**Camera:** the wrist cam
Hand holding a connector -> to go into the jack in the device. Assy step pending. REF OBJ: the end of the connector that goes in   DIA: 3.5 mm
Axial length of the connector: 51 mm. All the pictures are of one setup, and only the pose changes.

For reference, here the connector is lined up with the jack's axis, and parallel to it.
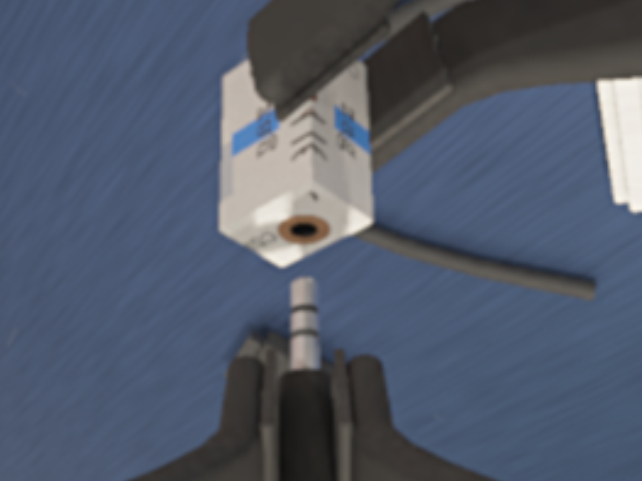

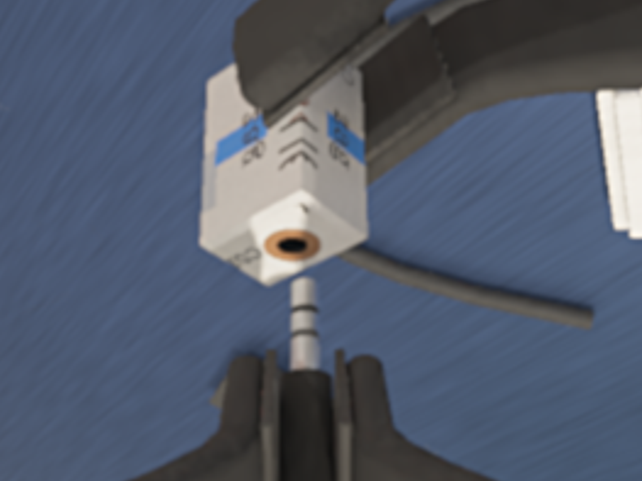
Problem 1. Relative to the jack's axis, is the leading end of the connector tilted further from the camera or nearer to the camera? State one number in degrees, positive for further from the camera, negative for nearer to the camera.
-2
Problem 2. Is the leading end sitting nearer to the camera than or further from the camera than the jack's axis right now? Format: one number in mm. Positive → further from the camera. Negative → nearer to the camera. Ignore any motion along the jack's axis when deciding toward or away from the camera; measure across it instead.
8.1
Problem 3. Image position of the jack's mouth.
[292, 245]
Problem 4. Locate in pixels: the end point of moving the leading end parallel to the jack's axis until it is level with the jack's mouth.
[304, 280]
